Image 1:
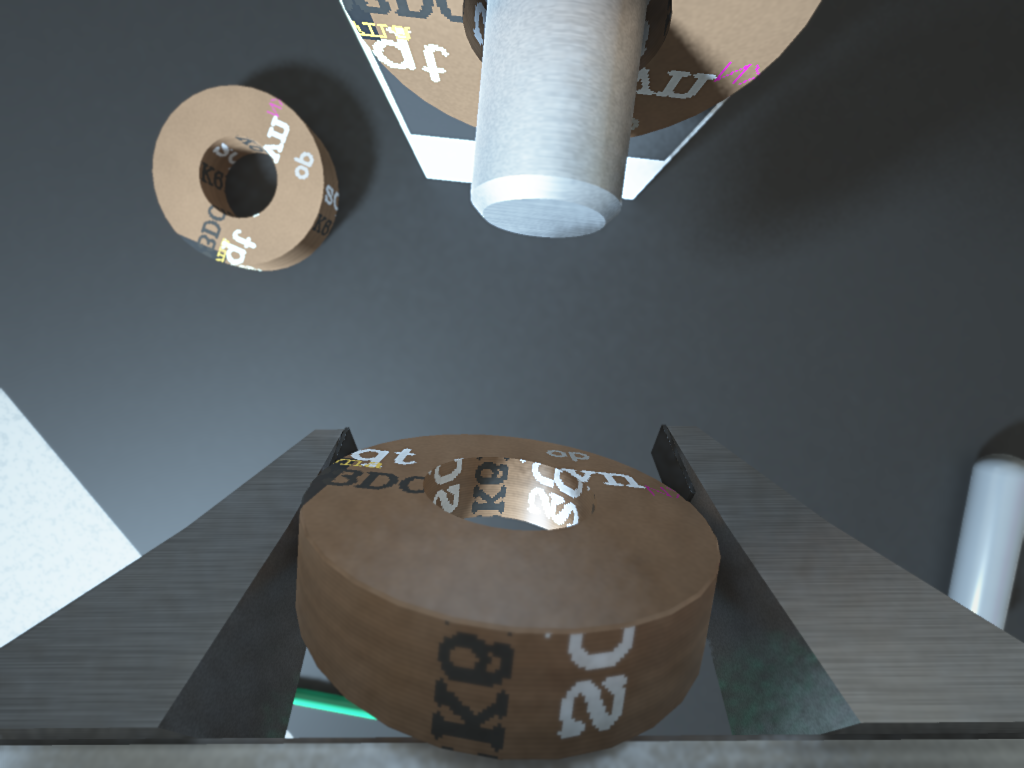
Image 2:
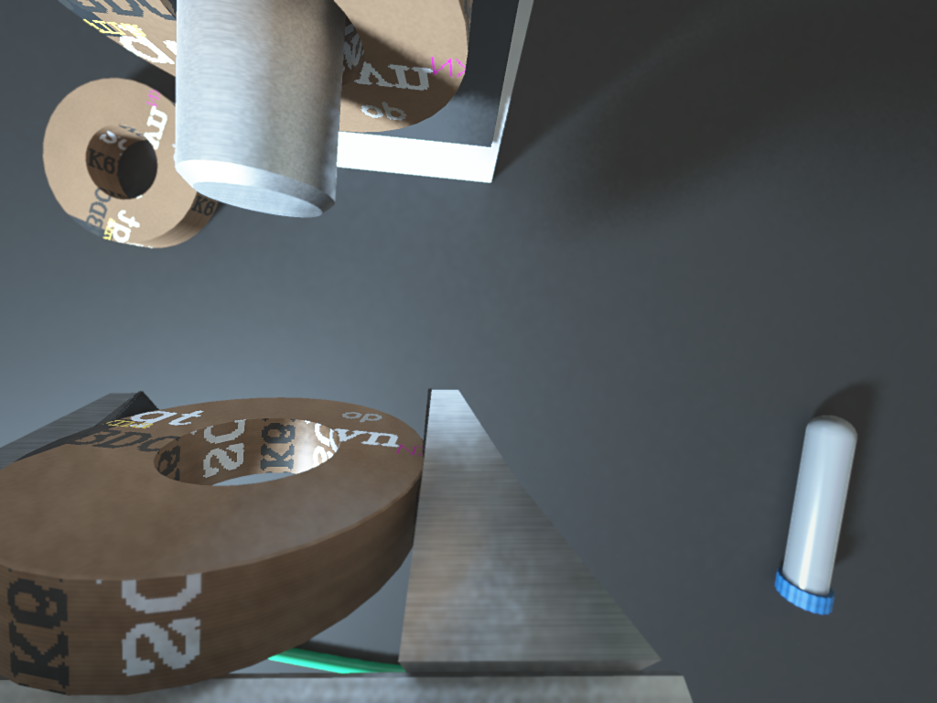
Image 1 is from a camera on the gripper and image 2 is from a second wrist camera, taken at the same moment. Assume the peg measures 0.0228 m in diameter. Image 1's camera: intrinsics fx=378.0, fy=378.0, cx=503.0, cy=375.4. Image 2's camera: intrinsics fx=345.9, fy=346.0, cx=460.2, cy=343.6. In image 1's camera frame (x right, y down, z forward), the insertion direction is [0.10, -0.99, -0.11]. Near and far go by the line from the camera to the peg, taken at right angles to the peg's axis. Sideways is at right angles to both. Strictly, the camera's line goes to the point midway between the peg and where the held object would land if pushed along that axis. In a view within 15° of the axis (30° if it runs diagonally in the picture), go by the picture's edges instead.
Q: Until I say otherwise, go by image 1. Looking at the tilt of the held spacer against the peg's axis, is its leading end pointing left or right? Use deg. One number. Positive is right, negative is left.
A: 0
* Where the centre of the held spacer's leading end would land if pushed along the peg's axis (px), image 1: [537, 224]
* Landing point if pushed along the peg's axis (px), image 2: [266, 205]
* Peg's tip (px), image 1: [543, 220]
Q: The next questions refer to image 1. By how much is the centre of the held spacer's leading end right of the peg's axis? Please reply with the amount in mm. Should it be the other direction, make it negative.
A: -0.8
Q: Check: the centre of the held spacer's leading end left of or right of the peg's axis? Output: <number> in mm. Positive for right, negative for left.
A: -0.8
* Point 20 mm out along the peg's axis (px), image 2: [258, 320]
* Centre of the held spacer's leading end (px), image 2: [257, 444]
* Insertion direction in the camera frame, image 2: [0.10, -0.99, -0.11]
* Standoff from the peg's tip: 43.9 mm
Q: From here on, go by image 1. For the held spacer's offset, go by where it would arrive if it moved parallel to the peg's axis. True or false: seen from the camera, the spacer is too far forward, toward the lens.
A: False
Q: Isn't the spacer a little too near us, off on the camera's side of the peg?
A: No
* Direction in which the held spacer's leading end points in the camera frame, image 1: [0.10, -0.99, -0.11]
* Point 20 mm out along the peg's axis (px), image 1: [529, 349]
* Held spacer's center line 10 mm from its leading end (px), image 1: [503, 539]
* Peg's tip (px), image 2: [262, 202]
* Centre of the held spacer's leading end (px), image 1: [509, 485]
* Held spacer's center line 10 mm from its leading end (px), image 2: [255, 494]
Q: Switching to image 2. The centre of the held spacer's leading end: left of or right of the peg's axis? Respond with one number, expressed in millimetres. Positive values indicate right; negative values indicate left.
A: 0.6
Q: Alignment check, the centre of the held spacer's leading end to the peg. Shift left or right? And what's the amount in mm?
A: 0.6 mm left
